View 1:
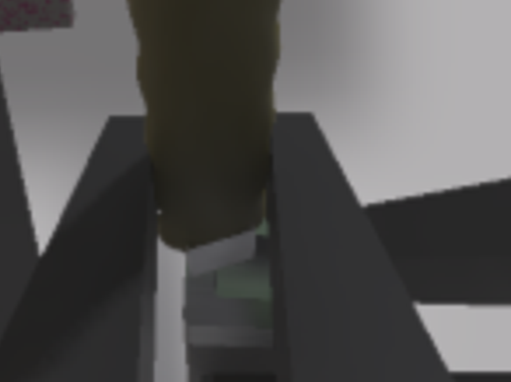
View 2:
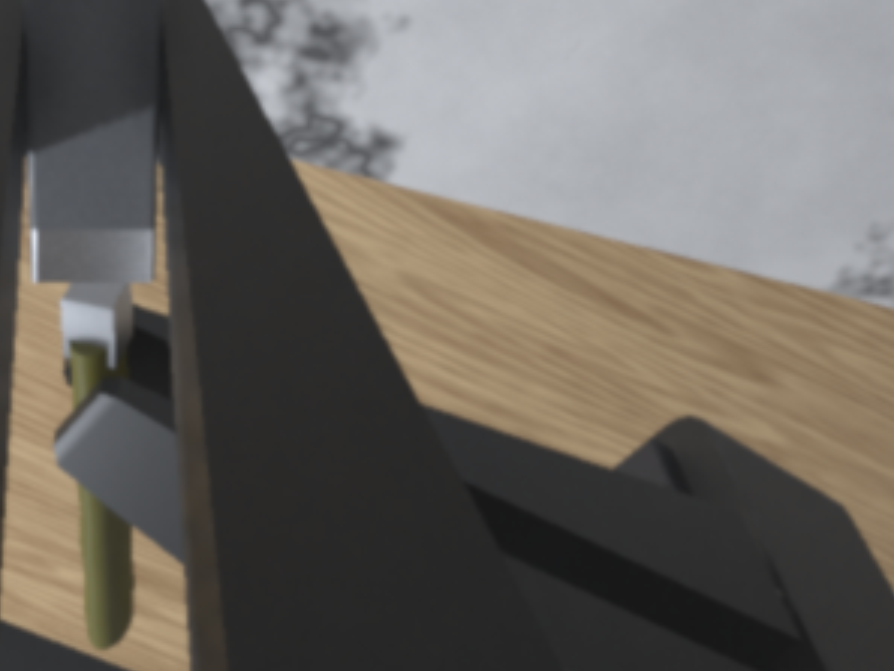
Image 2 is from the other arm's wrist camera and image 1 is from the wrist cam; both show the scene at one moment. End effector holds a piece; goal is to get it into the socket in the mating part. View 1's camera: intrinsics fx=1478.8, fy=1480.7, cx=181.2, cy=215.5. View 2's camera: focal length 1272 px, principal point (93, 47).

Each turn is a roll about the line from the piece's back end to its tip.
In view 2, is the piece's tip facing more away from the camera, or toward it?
toward
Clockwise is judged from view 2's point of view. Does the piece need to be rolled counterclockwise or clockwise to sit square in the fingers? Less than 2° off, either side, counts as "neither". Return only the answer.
counterclockwise
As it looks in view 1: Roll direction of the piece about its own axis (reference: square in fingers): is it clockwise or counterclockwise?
counterclockwise
